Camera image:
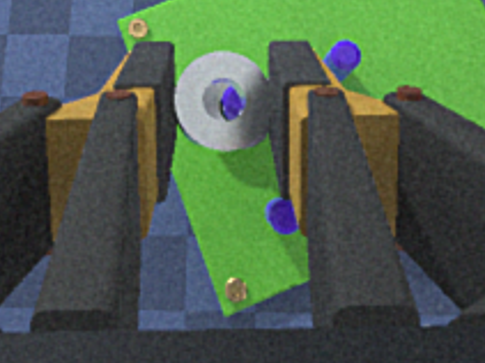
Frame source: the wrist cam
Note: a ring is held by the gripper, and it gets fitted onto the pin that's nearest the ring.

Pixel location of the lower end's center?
[220, 103]
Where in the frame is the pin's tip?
[237, 98]
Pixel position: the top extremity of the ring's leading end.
[220, 57]
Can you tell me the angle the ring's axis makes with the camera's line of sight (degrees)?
12 deg
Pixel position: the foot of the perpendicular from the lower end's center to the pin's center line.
[238, 94]
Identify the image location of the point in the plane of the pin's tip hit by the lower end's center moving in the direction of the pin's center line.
[221, 107]
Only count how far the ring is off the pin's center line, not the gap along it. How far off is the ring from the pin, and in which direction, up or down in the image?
2.2 mm down
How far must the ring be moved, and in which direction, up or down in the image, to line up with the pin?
2.2 mm up
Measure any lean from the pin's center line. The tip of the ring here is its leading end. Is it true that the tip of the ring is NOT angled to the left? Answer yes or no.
no
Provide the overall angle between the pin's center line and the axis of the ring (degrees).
10 deg
